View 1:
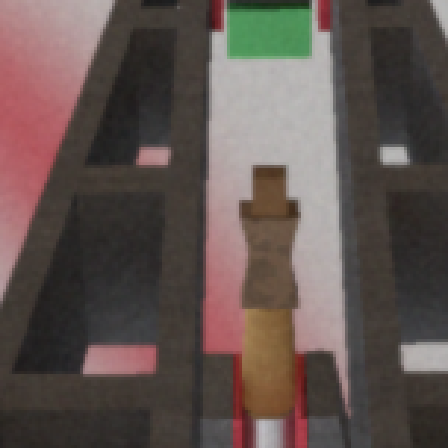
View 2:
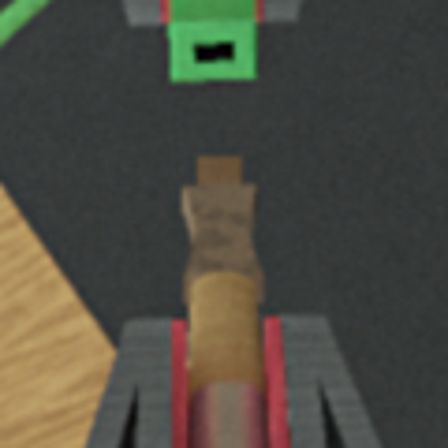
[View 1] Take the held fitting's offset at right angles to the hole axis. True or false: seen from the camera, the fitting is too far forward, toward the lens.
False
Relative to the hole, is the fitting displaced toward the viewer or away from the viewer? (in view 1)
Away from the viewer
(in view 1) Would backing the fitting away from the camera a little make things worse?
Yes
